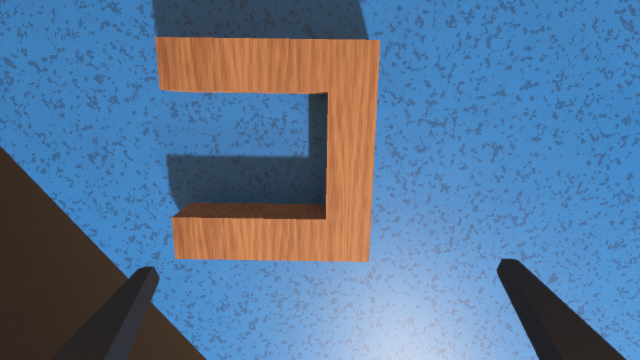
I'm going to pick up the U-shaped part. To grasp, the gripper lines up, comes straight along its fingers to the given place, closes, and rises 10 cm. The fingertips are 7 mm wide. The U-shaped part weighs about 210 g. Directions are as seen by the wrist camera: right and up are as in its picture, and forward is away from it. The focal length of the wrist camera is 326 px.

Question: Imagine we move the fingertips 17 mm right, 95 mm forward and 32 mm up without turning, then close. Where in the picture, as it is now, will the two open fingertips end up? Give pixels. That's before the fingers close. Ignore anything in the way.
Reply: (262, 174) and (440, 170)

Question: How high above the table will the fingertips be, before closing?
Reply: 42 mm

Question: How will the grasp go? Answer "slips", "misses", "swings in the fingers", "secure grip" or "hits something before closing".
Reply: misses

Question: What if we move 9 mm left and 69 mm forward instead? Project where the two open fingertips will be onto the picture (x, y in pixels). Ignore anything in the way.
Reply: (204, 235) and (408, 230)

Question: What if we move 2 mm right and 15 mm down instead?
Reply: (161, 320) and (504, 313)

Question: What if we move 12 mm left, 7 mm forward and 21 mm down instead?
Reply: (132, 328) and (452, 322)

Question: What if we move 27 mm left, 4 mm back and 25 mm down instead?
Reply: (61, 358) and (417, 351)
